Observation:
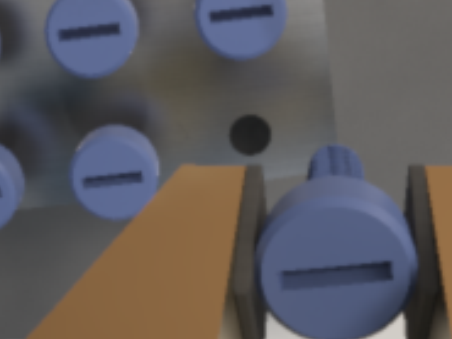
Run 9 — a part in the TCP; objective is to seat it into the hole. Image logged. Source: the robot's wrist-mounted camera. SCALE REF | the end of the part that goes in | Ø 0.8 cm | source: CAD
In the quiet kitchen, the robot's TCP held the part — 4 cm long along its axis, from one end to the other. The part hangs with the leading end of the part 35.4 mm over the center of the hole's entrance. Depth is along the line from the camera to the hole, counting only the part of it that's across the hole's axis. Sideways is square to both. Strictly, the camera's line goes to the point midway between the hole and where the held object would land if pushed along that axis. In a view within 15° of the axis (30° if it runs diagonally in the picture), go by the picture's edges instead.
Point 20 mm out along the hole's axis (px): (260, 165)
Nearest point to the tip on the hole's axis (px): (271, 196)
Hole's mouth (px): (250, 135)
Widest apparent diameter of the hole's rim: 43 px
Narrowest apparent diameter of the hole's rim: 41 px

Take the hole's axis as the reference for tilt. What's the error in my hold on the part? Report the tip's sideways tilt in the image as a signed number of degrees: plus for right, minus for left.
9.2°
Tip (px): (335, 169)
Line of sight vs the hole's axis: 15.5°
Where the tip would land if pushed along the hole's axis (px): (298, 115)
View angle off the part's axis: 14.5°

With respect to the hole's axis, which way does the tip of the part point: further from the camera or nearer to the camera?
Further

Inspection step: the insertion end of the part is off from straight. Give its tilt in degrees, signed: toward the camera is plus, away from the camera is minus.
-7.8°
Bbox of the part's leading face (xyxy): [308, 144, 361, 194]
